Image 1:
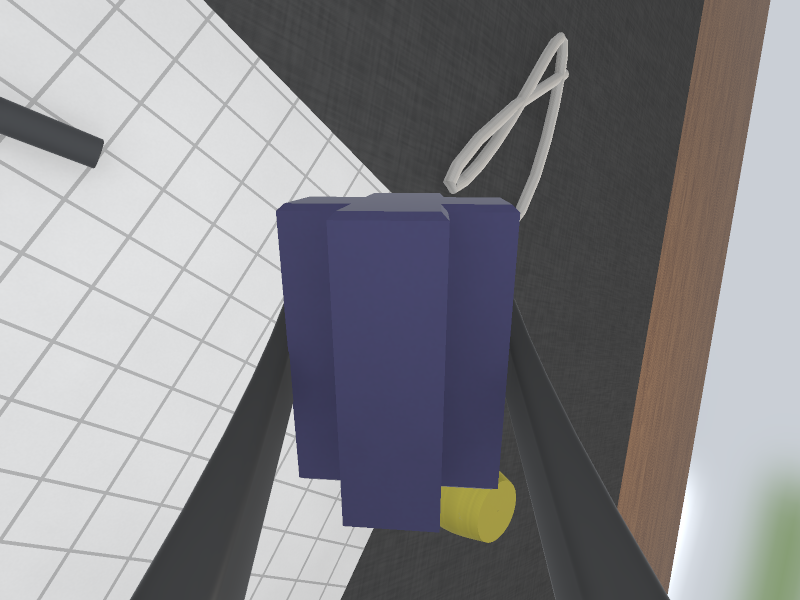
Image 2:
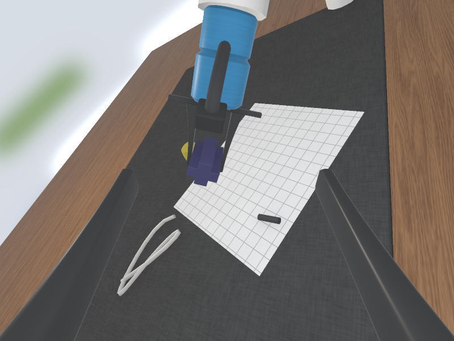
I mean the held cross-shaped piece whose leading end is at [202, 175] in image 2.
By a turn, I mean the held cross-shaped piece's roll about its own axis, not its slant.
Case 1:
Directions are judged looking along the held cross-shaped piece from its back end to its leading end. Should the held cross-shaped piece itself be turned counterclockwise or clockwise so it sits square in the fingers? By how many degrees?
Clockwise, 5°
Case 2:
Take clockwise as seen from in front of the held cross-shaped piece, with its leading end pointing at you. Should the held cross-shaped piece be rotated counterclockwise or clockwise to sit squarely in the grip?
Counterclockwise
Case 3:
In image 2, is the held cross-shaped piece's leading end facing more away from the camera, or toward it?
Toward
